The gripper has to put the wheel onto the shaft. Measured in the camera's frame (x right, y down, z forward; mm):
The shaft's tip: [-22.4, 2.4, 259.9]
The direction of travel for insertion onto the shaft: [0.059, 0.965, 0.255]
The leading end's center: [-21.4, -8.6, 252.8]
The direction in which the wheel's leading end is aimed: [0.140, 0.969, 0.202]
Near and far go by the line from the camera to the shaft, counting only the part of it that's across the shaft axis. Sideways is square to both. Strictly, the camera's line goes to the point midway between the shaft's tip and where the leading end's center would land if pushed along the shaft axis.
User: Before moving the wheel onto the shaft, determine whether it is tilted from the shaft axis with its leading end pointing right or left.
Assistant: Right
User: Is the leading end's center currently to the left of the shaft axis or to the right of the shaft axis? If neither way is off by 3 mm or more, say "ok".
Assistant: ok
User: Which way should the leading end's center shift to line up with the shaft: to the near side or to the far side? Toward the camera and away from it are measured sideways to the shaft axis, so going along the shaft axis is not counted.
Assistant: Far side
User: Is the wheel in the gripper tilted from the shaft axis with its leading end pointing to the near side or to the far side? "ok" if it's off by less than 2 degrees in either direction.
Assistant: Near side
